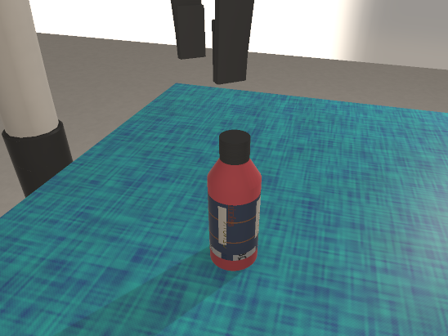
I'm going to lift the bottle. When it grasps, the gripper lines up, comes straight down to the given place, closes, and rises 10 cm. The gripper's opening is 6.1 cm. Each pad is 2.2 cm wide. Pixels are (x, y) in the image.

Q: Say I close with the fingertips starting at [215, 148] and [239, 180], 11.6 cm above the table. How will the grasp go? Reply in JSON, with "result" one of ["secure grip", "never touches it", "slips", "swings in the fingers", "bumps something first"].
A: {"result": "secure grip"}
